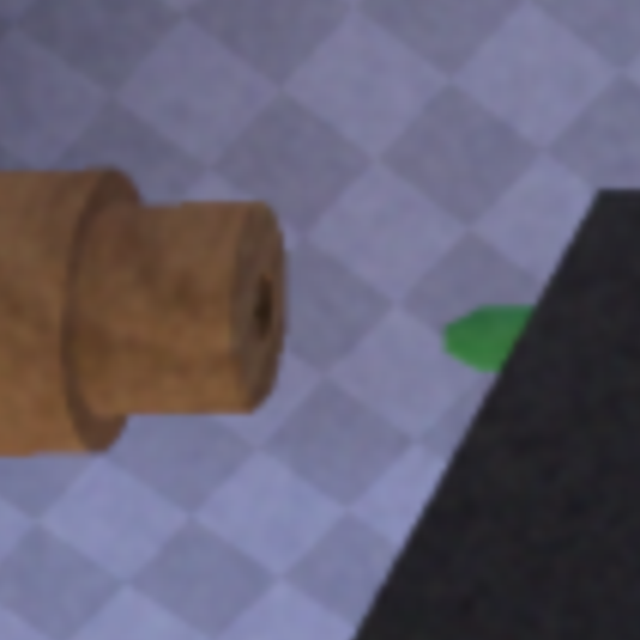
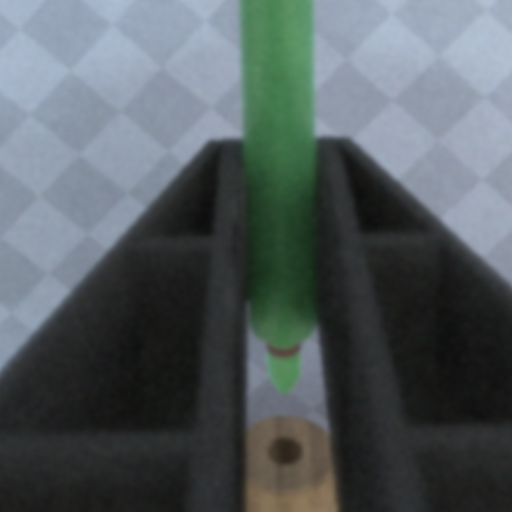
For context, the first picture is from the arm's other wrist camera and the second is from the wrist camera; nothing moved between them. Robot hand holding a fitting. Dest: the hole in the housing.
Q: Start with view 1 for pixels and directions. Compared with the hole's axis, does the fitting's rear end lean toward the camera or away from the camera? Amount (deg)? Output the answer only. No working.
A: Toward, 2 degrees

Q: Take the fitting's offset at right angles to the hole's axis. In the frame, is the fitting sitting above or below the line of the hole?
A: Below

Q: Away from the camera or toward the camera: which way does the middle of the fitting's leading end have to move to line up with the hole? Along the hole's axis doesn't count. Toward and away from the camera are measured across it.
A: Away
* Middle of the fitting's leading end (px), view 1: x=445, y=338
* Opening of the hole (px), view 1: x=264, y=305
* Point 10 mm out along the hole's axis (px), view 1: x=437, y=301
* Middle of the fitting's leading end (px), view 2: x=284, y=387
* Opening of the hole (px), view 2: x=285, y=450
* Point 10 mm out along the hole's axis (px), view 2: x=284, y=373
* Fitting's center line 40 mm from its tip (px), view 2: x=276, y=24
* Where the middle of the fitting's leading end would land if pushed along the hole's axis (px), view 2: x=285, y=475
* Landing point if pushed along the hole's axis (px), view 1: x=249, y=342
